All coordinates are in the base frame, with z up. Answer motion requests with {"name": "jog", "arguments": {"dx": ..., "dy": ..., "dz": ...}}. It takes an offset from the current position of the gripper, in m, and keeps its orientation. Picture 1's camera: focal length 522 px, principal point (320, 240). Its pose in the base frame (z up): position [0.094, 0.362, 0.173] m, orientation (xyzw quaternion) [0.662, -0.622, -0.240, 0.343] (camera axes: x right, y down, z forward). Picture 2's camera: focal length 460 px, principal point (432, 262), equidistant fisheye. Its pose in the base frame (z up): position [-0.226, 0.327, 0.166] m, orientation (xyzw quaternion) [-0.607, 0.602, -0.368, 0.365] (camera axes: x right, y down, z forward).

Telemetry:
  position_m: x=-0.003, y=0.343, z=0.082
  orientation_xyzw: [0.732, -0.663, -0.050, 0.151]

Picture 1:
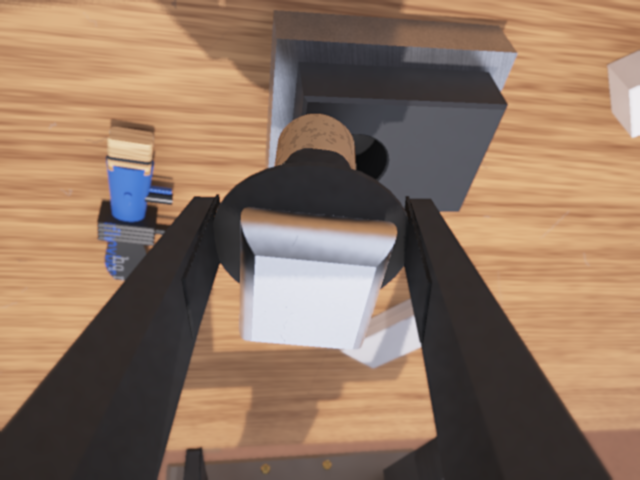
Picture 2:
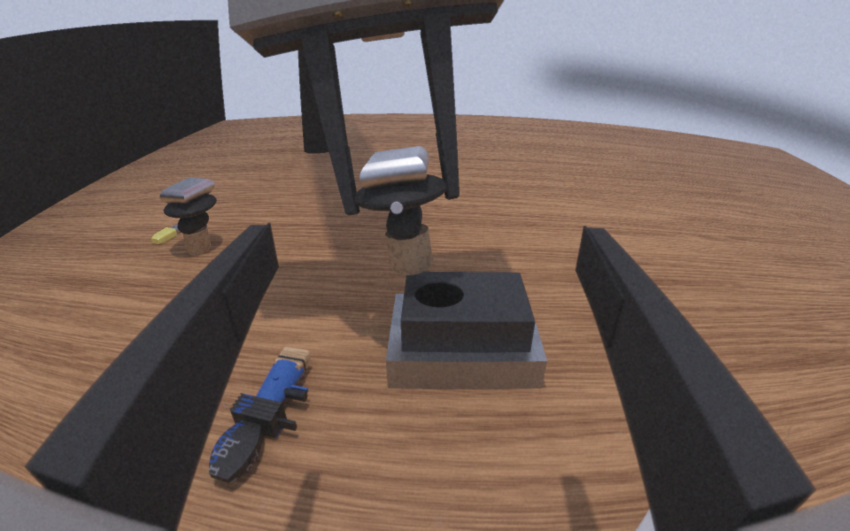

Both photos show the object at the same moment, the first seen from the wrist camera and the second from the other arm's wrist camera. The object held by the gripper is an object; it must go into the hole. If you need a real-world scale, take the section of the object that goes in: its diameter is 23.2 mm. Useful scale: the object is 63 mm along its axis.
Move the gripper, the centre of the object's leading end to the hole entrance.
{"name": "jog", "arguments": {"dx": -0.015, "dy": -0.015, "dz": -0.008}}
